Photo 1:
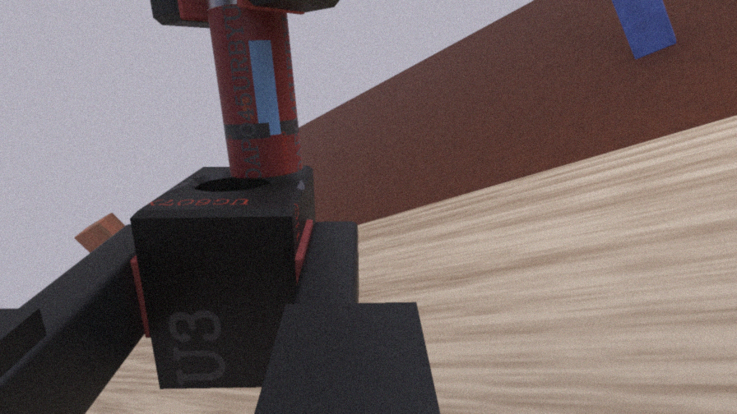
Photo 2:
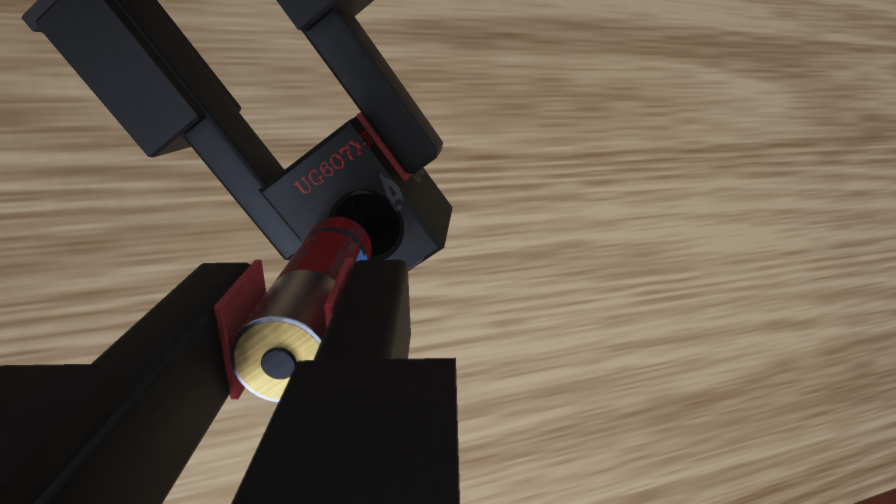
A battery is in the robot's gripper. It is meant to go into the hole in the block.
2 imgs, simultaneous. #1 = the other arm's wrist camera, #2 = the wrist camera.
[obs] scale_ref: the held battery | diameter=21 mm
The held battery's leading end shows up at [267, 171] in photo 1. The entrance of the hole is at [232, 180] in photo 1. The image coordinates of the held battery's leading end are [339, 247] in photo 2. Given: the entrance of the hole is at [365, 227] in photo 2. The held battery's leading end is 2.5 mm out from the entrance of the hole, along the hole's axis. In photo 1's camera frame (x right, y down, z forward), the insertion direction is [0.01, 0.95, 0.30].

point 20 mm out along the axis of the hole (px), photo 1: [225, 112]
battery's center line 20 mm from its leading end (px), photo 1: [258, 103]
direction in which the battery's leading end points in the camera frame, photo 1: [0.06, 0.96, 0.26]
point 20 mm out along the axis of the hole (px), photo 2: [352, 248]
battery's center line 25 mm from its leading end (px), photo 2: [323, 277]
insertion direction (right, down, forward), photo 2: [0.06, -0.35, 0.94]
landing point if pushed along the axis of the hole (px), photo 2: [341, 244]
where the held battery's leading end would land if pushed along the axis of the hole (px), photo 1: [267, 179]
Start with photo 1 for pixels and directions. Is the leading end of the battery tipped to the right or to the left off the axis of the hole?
right
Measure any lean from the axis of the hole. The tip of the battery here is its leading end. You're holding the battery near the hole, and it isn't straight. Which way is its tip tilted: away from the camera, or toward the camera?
toward
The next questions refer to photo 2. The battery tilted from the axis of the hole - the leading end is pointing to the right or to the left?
left
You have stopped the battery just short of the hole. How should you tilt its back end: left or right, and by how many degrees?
Left, 4°
